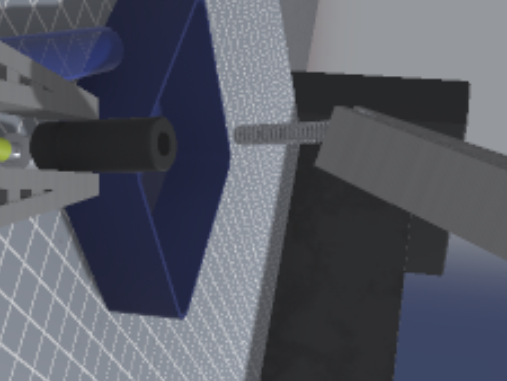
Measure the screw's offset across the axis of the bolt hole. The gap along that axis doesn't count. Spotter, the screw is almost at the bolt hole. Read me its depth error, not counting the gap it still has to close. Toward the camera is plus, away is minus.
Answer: -13 mm
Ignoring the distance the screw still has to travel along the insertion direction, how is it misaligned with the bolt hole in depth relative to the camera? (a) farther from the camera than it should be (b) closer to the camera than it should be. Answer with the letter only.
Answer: a
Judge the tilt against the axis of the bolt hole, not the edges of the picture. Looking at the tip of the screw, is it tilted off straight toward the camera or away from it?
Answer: Away
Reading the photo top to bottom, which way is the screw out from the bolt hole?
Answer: Toward the top
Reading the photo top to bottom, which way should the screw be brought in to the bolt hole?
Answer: Toward the bottom
